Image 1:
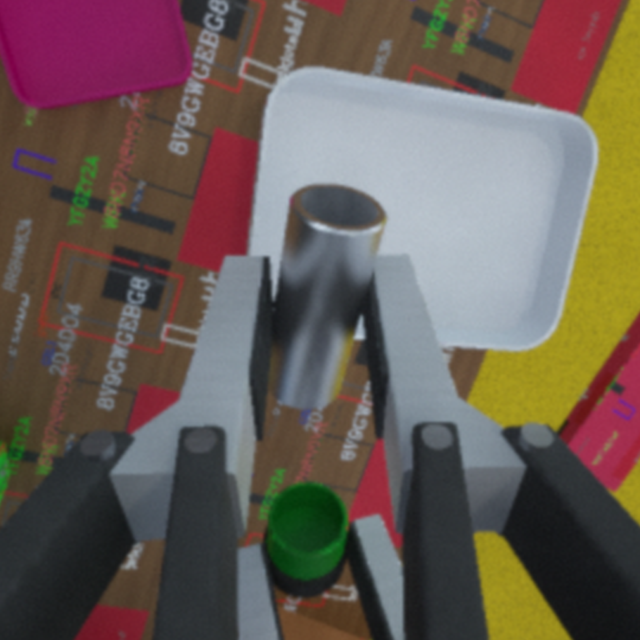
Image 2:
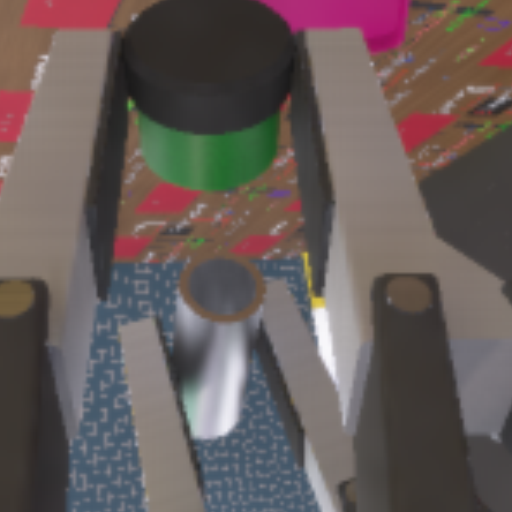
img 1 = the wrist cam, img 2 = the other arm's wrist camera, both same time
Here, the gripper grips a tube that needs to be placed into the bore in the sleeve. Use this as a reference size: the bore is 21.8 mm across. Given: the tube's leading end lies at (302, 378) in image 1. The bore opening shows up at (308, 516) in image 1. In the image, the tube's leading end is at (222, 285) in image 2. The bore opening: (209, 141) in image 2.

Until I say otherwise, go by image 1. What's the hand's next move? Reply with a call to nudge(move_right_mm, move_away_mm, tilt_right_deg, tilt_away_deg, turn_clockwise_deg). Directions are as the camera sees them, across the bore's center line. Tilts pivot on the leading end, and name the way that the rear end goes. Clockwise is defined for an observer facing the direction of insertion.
nudge(5.1, -6.4, -5, 0, 0)
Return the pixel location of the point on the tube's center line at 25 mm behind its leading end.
(318, 303)
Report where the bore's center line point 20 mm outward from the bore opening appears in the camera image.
(312, 478)
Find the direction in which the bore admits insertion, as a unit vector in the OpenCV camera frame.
[-0.08, 0.80, 0.59]
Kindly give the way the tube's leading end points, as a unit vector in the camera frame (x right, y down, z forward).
[-0.18, 0.79, 0.59]
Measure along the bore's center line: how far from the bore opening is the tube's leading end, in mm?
54 mm
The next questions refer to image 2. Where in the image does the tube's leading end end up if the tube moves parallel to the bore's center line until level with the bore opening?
(223, 112)
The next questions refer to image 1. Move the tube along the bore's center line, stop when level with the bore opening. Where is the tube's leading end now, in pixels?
(293, 496)
